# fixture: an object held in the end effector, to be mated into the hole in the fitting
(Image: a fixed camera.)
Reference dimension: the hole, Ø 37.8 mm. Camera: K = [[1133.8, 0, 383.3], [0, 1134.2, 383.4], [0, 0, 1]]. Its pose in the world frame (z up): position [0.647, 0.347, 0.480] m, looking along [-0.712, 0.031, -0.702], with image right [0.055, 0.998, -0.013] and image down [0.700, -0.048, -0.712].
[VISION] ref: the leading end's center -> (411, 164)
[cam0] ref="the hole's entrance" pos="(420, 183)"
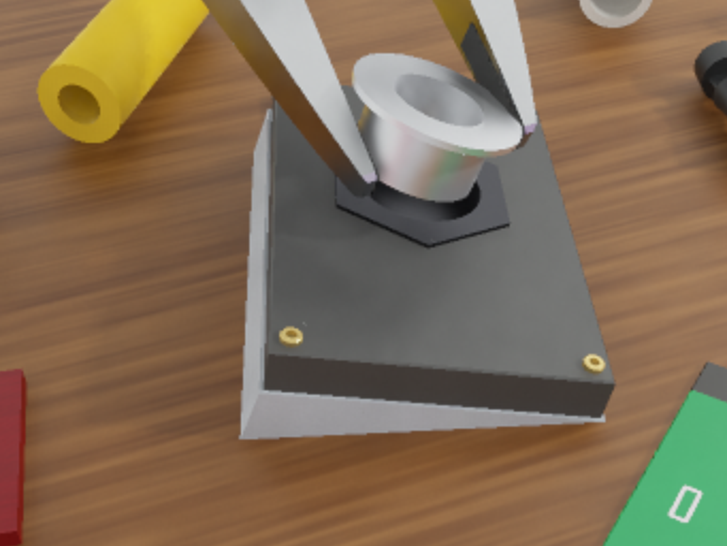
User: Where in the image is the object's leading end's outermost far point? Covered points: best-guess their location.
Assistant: (416, 137)
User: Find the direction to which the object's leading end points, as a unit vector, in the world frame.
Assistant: [0.08, -0.36, -0.93]
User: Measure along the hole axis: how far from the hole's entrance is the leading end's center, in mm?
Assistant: 19 mm
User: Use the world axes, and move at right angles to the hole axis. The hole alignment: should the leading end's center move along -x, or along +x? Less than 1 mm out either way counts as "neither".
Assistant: -x
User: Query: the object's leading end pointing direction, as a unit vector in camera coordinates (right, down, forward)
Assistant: [-0.34, 0.73, 0.58]
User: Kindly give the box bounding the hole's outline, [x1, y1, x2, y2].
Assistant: [359, 149, 480, 221]
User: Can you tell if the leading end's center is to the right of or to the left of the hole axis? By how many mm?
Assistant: 4 mm left
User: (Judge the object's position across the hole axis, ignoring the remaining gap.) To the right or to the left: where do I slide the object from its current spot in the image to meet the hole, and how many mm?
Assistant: To the right, 4 mm
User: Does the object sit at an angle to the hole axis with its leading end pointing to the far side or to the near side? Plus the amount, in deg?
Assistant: 7 degrees to the near side
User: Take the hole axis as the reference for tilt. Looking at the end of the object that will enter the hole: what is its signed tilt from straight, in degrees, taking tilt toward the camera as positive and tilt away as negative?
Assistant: 7°
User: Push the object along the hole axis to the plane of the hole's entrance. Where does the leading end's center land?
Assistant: (399, 218)
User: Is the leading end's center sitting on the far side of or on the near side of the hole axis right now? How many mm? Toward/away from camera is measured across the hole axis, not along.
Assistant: 20 mm to the near side
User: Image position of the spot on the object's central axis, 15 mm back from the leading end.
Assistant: (431, 117)
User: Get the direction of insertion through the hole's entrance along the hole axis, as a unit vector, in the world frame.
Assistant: [0.00, -0.18, -0.98]
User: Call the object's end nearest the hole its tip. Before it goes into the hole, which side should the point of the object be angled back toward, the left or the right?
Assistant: It should be angled back toward the right.
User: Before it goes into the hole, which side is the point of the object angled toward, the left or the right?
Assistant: It's angled toward the left.
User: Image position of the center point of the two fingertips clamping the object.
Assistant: (448, 164)
